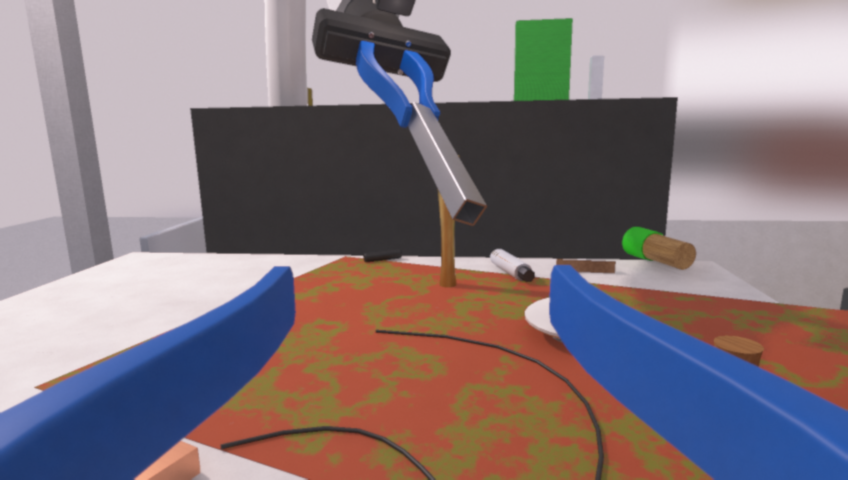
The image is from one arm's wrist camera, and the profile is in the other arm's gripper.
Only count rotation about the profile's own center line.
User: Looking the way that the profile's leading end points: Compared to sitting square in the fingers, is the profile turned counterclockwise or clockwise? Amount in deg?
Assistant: counterclockwise, 12°
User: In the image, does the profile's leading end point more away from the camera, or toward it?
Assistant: toward
